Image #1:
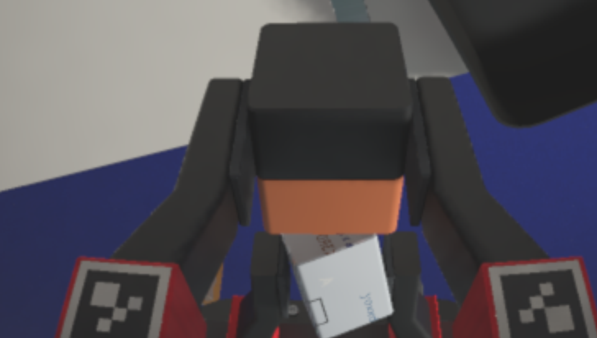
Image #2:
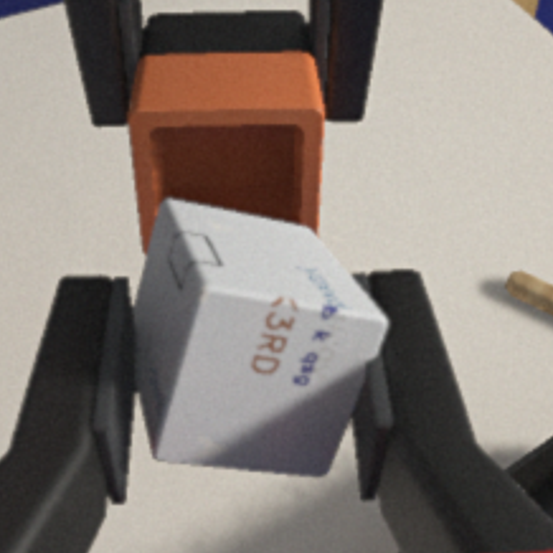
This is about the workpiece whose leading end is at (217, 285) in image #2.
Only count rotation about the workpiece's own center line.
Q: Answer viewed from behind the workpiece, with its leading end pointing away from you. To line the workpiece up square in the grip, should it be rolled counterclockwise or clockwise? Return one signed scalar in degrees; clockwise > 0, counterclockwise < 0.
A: -17.4

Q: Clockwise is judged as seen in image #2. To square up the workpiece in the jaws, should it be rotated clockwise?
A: no

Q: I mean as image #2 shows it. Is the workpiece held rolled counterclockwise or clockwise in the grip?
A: clockwise
